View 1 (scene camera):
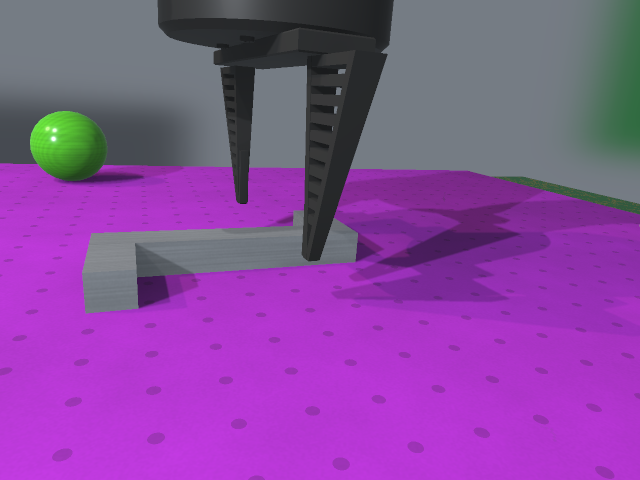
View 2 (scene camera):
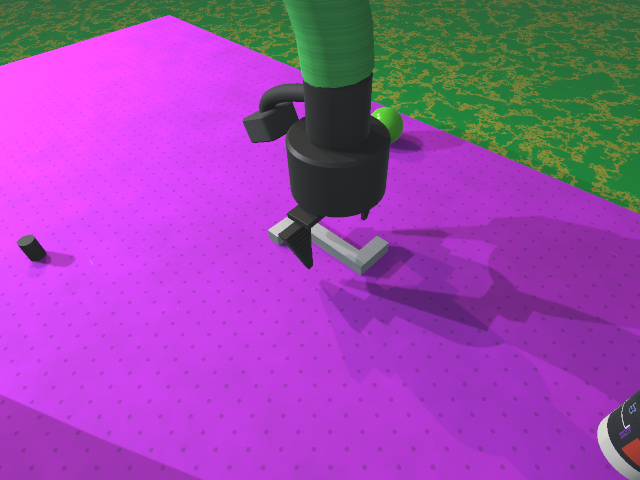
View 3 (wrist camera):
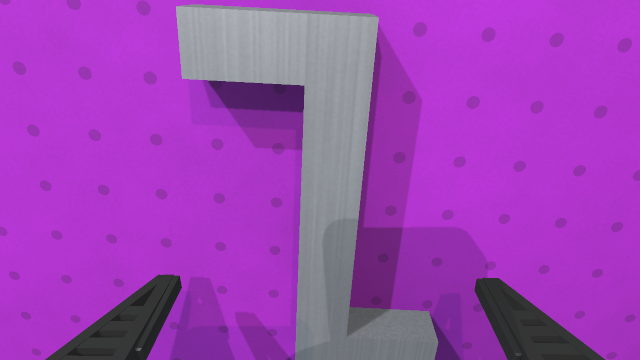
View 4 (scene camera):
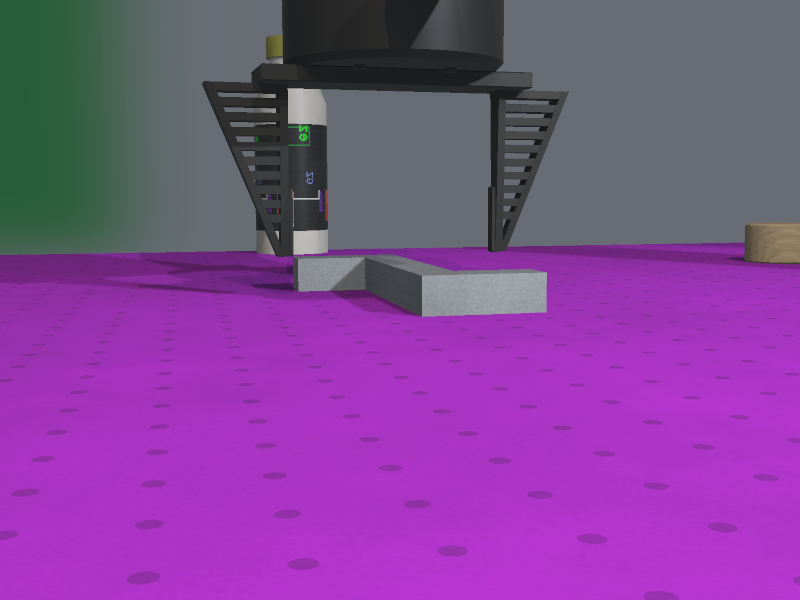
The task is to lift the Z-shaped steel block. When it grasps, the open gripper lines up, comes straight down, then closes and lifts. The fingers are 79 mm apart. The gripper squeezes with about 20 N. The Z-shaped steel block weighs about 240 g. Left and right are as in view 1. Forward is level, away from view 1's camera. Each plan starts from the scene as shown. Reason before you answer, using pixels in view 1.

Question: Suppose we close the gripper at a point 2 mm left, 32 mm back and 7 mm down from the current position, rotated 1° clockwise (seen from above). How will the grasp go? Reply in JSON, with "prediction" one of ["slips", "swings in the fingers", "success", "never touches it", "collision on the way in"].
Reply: Open fingertips: (227, 235) and (291, 315)
Their height above the table: 9 mm
Way in: clear.
The fingers overlap it by 4 mm from their tips.
Width at the pads: 14 mm
Once gripped, the pads press on it head-on.
Weight: about 240 g
Center of mass: (233, 248), 0 mm horizontally from the middle of where it's gripped
The pads can hold that.
Answer: {"prediction": "success"}

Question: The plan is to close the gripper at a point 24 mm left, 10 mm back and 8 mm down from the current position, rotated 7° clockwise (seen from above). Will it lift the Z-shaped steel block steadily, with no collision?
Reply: Open fingertips: (197, 221) and (213, 285)
Their height above the table: 8 mm
Way in: clear.
The fingers overlap it by 5 mm from their tips.
Width at the pads: 14 mm
Once gripped, the pads press on it head-on.
Weight: about 240 g
Center of mass: (233, 248), 12 mm horizontally from the middle of where it's gripped
The pads can hold that.
Answer: Yes

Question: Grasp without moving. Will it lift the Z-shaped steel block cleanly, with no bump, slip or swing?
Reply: Open fingertips: (243, 203) and (306, 255)
Their height above the table: 16 mm
Way in: clear.
Between the pads: nothing. They close 3 mm short of it.
Answer: No

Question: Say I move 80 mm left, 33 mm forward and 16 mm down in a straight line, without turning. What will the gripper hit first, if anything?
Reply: Path of the gripper's tip: (269, 225) to (110, 228)
Height above the table: 16 mm to 0 mm
After 46 mm, a finger hits the Z-shaped steel block at (200, 240).
Answer: The Z-shaped steel block

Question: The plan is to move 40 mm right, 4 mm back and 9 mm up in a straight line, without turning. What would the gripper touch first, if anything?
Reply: Path of the gripper's tip: (269, 225) to (370, 211)
Height above the table: 16 mm to 25 mm
Nothing is in the way.
Answer: Nothing

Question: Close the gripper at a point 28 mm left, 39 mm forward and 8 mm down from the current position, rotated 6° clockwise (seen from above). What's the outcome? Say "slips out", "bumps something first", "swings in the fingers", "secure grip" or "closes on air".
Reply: Open fingertips: (211, 199) and (232, 239)
Their height above the table: 8 mm
Way in: a finger hits the Z-shaped steel block at (236, 228).
Answer: bumps something first
